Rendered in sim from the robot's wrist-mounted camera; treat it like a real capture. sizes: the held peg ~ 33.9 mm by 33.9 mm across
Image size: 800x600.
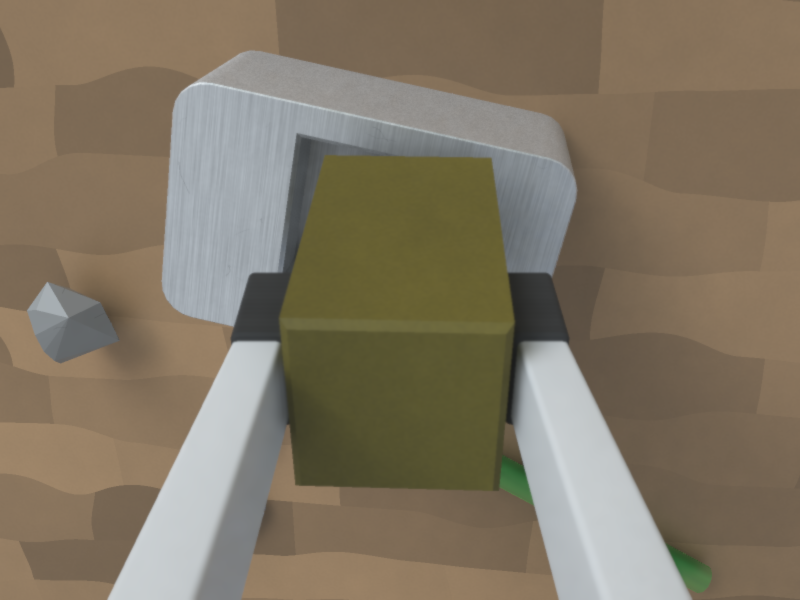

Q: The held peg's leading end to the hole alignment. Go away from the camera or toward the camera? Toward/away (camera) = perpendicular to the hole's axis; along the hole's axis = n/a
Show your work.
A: Tip at (407, 227), hole at (365, 229)
Gap along the axis ≈ 5.8 mm
Pushed straight in, it lands at (410, 217)
Its miss has a component of 25.7 px toward the camera
Scale that way ≈ 4.15 px/mm
Offset = 25.7 / 4.15 = 6.2 mm
Answer: away
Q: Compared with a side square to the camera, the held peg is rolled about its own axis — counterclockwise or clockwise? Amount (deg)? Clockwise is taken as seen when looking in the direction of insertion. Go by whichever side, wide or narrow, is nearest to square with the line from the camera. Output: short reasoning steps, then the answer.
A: Across its tip, its midline runs from (334, 226) to (480, 228)
Square to the camera, that would run from (334, 222) to (480, 231)
So it's rolled about 3° counterclockwise
Answer: counterclockwise, 3°
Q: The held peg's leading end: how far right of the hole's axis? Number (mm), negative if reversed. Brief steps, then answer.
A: Tip at (407, 227), hole at (365, 229)
Gap along the axis ≈ 5.8 mm
Pushed straight in, it lands at (410, 217)
Its miss has a component of 38.6 px right
Scale that way ≈ 4.48 px/mm
Offset = 38.6 / 4.48 = 8.6 mm
Answer: 8.6
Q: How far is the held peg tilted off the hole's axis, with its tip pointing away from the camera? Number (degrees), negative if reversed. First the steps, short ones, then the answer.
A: If it were straight, the held peg would be seen about 22° from end-on
It's seen about 28° from end-on
Its rear end leans 28 - 22 = 6° away from the camera, so its tip points toward the camera
Answer: -6
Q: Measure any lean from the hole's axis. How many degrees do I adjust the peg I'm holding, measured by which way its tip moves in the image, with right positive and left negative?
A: 6°
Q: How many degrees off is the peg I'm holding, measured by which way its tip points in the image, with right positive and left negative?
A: -6°
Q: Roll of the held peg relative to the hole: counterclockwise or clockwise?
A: counterclockwise
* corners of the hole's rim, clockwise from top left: (300, 138), (458, 173), (425, 313), (280, 280)
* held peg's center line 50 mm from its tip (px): (399, 370)
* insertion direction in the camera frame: [0.11, -0.44, 0.89]
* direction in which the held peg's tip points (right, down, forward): [0.04, -0.55, 0.84]
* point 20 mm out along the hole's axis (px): (350, 265)
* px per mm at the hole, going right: 4.5
